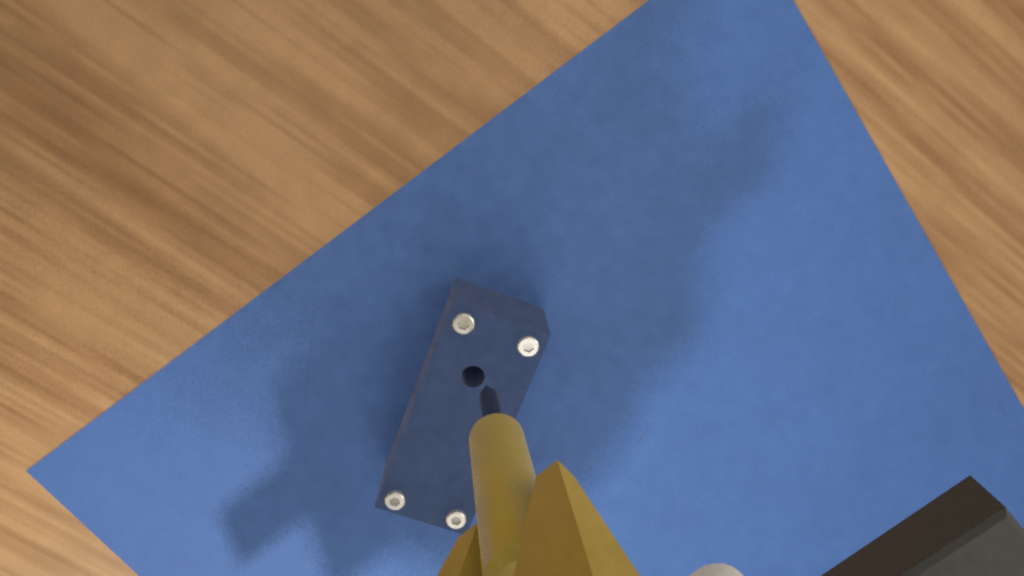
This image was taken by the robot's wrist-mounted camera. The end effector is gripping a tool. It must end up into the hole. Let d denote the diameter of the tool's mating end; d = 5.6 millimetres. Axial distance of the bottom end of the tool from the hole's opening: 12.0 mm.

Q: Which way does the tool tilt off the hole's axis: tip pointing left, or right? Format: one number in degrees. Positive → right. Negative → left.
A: -4

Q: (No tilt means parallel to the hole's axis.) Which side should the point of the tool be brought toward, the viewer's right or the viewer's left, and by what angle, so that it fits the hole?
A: The viewer's right, 4°

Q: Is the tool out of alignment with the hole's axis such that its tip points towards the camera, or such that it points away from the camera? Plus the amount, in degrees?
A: 4° away

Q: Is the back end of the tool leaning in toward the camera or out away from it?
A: toward

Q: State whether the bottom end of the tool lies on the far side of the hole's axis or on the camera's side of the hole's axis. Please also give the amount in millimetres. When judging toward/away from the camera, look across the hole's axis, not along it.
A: 2.0 mm to the camera's side

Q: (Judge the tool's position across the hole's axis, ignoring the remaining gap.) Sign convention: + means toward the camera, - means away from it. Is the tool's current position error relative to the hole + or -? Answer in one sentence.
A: The error is +.

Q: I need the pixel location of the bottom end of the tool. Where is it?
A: (486, 386)

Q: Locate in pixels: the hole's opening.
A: (473, 376)

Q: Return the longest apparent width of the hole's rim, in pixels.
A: 23

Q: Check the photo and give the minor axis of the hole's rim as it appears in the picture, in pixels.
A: 21

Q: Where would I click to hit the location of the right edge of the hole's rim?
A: (484, 376)

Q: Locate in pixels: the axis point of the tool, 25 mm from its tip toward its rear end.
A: (492, 420)

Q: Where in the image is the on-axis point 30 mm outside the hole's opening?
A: (471, 419)

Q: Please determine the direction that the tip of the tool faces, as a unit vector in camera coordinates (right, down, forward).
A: [-0.10, -0.22, 0.97]

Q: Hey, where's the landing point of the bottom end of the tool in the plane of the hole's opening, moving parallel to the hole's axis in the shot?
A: (486, 371)
